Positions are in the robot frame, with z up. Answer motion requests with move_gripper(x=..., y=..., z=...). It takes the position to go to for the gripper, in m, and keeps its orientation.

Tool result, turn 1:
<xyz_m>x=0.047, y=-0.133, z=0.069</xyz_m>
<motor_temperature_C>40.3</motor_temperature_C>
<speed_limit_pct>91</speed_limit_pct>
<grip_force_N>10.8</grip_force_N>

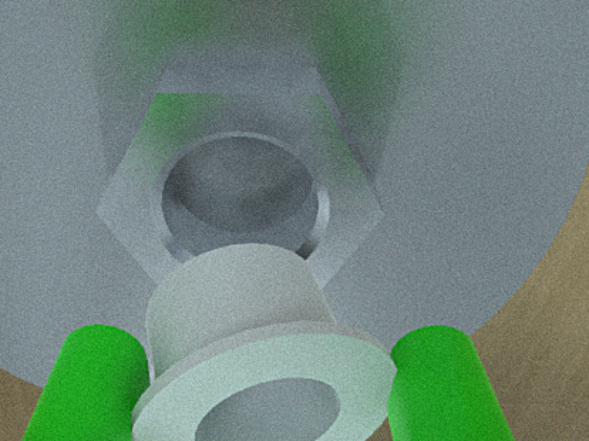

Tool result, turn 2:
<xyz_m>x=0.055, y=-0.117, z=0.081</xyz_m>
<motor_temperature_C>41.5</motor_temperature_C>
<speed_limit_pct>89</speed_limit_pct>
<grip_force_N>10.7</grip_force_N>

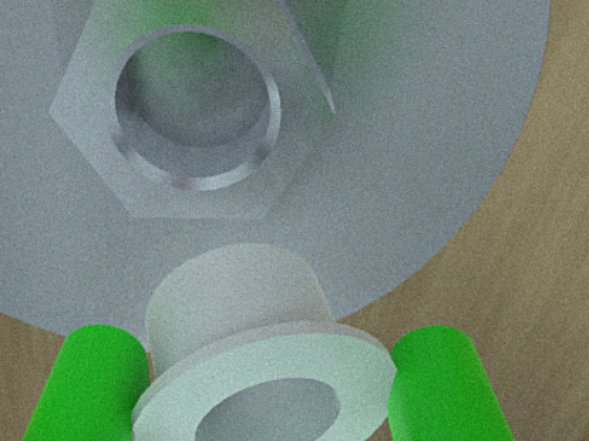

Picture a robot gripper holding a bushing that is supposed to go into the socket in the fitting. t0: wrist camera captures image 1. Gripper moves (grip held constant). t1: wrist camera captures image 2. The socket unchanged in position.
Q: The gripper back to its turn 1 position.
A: move_gripper(x=0.047, y=-0.133, z=0.069)

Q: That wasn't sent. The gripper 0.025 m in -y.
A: move_gripper(x=0.055, y=-0.142, z=0.081)

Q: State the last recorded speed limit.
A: 89%
